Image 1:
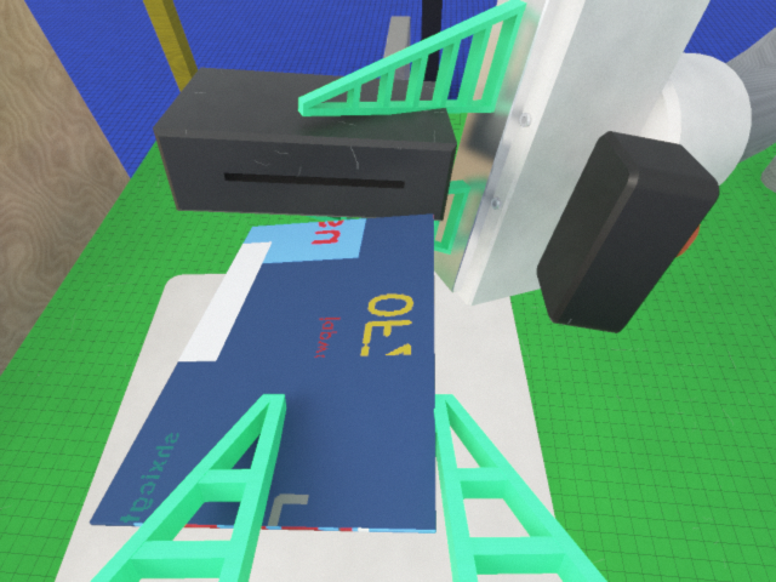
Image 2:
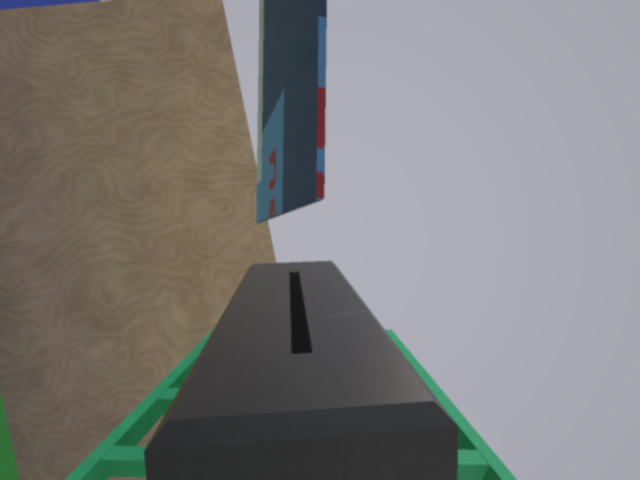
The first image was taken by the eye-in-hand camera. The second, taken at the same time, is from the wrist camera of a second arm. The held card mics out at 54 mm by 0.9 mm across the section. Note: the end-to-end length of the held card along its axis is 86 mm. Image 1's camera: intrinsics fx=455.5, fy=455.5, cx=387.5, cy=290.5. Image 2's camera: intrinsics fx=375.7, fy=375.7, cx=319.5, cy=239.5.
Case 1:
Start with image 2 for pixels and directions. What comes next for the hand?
Tilt the held card's rear end 3° to the left and 6° nearer to the camera, pivoting on its tip. Turn it 11° clockwise, as seen from its rear end. Shift the held card 3.2 mm to the right and 8.5 mm further from the camera. Then push it straight in.

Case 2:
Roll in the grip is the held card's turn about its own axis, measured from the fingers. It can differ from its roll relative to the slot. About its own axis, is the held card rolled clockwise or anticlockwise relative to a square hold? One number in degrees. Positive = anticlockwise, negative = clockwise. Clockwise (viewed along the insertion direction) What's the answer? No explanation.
+8

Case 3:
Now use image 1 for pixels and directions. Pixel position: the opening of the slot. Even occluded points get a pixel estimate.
[315, 180]

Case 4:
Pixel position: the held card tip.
[341, 221]

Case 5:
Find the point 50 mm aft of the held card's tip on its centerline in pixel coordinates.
[304, 348]

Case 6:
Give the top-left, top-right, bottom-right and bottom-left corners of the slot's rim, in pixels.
[223, 172], [405, 181], [404, 188], [225, 180]

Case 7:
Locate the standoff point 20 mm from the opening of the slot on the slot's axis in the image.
[310, 217]

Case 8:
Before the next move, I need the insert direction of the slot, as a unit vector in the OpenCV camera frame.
[-0.03, -0.69, 0.72]

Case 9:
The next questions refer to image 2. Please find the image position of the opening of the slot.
[296, 297]

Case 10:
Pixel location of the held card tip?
[276, 216]

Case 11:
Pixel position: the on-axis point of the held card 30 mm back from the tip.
[279, 44]

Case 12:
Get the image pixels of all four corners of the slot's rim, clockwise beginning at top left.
[289, 272], [299, 271], [312, 352], [291, 354]

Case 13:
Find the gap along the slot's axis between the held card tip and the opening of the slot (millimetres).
16.8 mm

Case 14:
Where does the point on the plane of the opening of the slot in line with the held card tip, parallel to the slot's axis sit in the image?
[280, 310]

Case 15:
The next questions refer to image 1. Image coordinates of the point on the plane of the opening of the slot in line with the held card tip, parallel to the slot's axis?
[343, 190]
